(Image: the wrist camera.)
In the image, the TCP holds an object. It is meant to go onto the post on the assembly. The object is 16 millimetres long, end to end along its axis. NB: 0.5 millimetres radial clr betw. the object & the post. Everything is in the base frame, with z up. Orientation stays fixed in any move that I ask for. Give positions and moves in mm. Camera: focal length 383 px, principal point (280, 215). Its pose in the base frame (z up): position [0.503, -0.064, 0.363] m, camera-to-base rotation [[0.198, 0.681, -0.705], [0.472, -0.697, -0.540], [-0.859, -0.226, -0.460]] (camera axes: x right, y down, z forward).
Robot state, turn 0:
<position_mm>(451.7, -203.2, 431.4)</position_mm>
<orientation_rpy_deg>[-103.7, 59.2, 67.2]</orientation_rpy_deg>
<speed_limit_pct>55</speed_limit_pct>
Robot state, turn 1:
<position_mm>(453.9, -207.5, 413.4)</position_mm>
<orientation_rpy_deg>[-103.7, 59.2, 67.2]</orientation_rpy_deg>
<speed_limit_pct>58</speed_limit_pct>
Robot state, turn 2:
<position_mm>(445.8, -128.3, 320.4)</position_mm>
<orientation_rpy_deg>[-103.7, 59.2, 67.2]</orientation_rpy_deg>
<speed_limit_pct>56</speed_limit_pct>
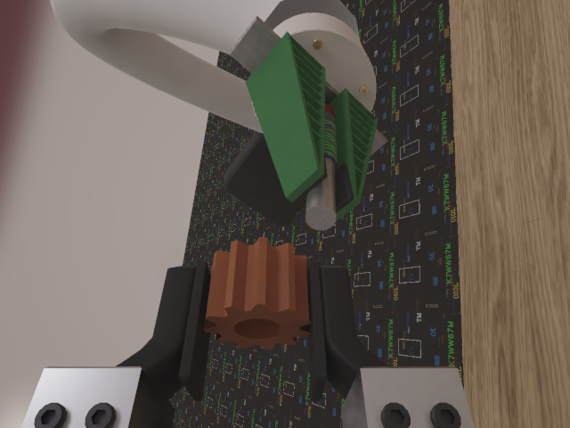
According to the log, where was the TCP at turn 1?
(453.9, -207.5, 413.4)
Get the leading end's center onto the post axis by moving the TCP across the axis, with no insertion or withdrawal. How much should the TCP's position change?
(5.2, 2.6, -14.4)
